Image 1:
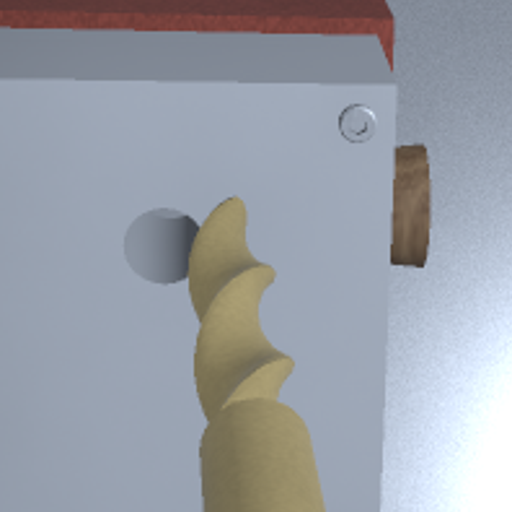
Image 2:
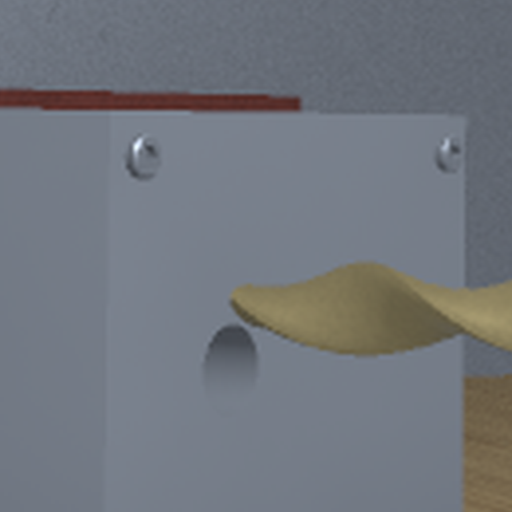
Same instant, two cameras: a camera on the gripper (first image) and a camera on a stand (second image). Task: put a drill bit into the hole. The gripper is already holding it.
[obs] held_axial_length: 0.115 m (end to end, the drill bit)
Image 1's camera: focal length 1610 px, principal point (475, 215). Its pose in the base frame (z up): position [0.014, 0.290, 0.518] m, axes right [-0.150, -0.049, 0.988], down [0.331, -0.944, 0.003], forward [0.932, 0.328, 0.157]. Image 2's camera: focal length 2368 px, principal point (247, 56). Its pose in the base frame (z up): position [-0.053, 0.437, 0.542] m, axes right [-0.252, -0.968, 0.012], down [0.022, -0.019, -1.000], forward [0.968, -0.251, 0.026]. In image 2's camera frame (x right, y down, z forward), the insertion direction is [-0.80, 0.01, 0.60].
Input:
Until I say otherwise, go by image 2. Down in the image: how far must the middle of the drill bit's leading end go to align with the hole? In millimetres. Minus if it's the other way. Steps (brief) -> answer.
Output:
Leading end at (257, 306), hole at (230, 370)
Gap along the axis ≈ 7.4 mm
Pushed straight in, it lands at (209, 302)
Its miss has a component of 65.1 px up in the image
Scale that way ≈ 8.04 px/mm
Offset = 65.1 / 8.04 = 8.1 mm
Final answer: 8.1
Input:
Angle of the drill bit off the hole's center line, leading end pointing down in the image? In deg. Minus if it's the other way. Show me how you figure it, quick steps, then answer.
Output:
Leading end at (257, 306)
30 mm back along its center line: (465, 310)
If it were straight, that would be at (466, 321)
The difference has a component of 11.1 px up in the image
At about 8.74 px/mm, that's 11.1 / 8.74 = 1.3 mm
Its rear end leans asin(1.3 / 30) = 2° that way, so its leading end points down in the image
Final answer: 2
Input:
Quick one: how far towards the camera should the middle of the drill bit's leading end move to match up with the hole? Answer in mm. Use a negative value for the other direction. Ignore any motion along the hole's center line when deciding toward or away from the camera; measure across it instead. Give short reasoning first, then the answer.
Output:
Image 2: leading end at (257, 306), hole at (230, 370)
Image 1: leading end at (226, 234), hole at (164, 246)
Let g be the gap along the axis, d the offset away from image 2's camera, and s the offset downward in image 2
s ≈ -8.1 mm
In image 2 it looks 2.5 mm out along the axis: 0.8 g + 0.6 d + 0.01 s = 2.5
In image 1 it looks -2.5 mm out along the axis: 0.35 g + 0.94 d - 0.02 s = -2.5
Solving: g = 7.4 mm, d = -5.6 mm
Final answer: -5.6
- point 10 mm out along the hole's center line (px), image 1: (162, 271)
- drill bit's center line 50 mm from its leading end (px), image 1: (247, 387)
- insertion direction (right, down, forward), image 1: [-0.15, -0.33, 0.93]
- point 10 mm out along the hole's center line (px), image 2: (295, 376)
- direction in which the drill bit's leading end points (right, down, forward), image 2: [-0.80, 0.05, 0.60]
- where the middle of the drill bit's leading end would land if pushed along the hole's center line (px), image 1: (226, 216)
